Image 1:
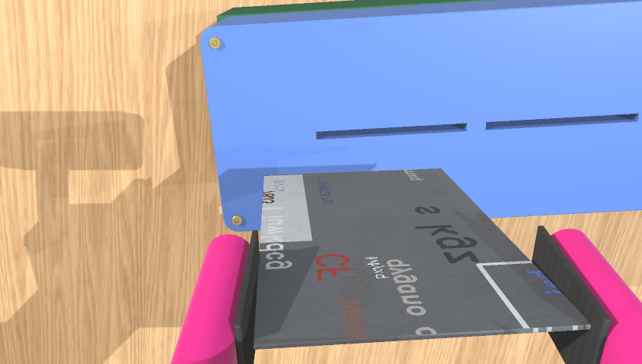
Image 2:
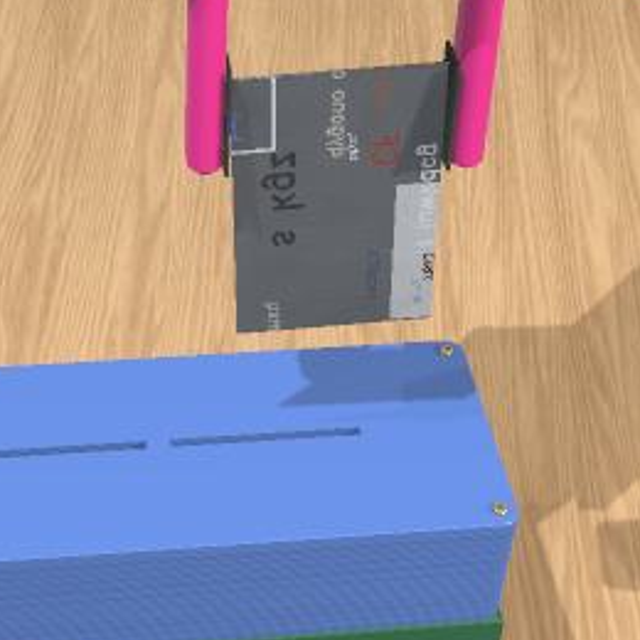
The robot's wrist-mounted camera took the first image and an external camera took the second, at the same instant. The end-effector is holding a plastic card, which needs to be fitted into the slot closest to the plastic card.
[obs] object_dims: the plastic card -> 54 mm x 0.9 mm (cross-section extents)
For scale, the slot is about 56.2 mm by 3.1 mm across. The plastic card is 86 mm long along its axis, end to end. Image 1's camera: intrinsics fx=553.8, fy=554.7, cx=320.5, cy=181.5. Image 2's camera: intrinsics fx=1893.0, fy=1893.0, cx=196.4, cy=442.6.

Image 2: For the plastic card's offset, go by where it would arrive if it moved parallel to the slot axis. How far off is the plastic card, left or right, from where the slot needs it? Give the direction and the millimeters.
16 mm right
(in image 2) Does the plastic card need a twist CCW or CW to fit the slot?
It needs a 2° twist CCW.
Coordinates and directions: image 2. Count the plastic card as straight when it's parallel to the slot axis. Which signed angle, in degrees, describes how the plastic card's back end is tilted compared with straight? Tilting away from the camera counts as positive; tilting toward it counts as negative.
-4°
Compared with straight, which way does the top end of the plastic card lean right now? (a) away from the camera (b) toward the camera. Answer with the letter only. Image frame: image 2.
b
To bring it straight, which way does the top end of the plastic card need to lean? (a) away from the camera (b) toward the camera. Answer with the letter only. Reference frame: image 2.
a
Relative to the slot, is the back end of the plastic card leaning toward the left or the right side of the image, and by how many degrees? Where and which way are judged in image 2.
Toward the left side, 4 degrees
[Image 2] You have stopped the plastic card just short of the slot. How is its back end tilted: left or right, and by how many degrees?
Left, 4°
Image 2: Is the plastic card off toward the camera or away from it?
away
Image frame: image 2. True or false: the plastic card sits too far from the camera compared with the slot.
True
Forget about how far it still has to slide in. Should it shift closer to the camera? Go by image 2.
Yes
